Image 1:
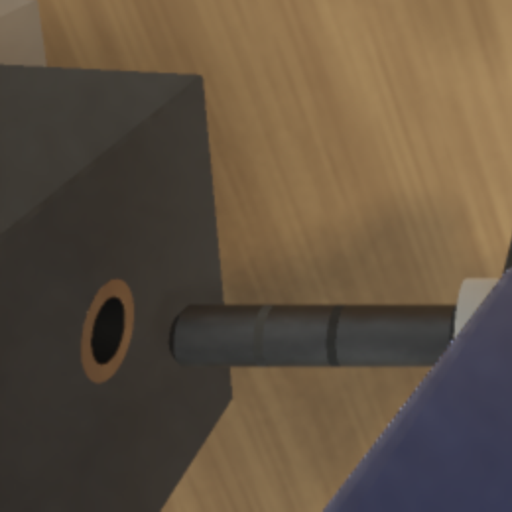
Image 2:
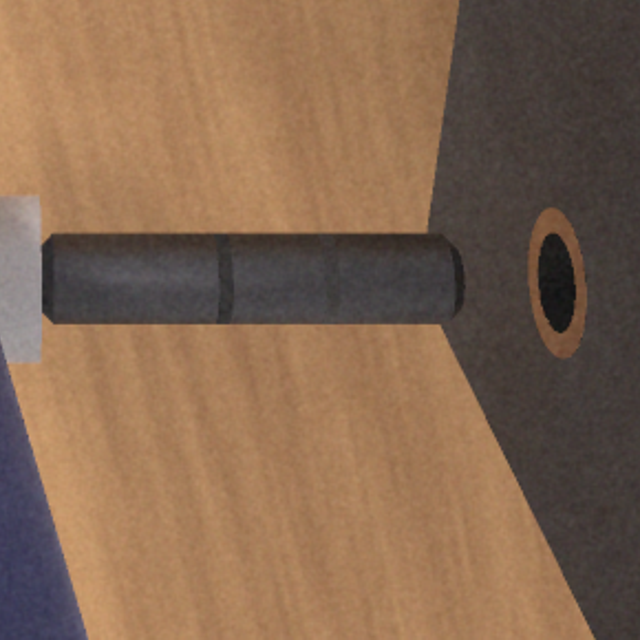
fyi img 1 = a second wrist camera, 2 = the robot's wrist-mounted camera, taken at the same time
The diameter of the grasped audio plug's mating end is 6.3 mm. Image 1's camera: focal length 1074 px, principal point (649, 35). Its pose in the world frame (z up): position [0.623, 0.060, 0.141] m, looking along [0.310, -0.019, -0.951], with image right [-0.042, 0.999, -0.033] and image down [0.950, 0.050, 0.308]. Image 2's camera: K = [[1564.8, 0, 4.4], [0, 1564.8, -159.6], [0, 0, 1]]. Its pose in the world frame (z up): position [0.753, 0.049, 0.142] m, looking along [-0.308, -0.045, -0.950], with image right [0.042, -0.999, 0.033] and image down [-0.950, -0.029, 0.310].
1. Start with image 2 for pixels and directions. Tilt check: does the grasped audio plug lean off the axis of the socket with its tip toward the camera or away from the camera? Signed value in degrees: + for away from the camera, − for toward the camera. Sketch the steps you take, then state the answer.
If it were straight, the grasped audio plug would be seen about 72° from end-on
It's seen about 74° from end-on
Its tail end leans 74 - 72 = 2° away from the camera, so its tip points toward the camera
=> -2
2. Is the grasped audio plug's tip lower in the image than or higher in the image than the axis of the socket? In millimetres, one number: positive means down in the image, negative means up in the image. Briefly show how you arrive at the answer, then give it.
Tip at (456, 278), socket at (556, 282)
Gap along the axis ≈ 7.4 mm
Pushed straight in, it lands at (556, 280)
Its miss has a component of 2.3 px up in the image
Scale that way ≈ 14.41 px/mm
Offset = 2.3 / 14.41 = 0.2 mm
=> -0.2
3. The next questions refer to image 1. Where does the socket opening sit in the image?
(108, 330)
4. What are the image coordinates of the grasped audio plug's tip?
(178, 335)
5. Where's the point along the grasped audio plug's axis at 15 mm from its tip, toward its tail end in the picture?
(321, 335)
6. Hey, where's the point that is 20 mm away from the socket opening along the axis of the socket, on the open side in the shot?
(297, 340)
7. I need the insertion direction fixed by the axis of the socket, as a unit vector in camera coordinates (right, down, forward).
[-1.00, -0.05, 0.02]
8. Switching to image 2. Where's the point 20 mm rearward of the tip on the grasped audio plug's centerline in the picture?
(178, 278)
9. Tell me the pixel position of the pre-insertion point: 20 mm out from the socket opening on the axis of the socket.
(282, 277)
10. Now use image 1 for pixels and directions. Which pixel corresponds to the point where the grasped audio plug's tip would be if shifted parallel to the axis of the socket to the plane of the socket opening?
(108, 331)
